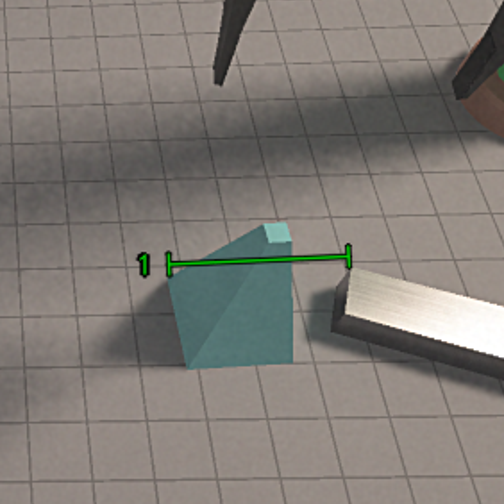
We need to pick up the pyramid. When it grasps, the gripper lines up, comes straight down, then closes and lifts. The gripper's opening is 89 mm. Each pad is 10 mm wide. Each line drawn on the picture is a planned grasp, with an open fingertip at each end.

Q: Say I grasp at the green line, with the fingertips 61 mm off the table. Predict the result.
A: It's held firmly, and lifts cleanly.
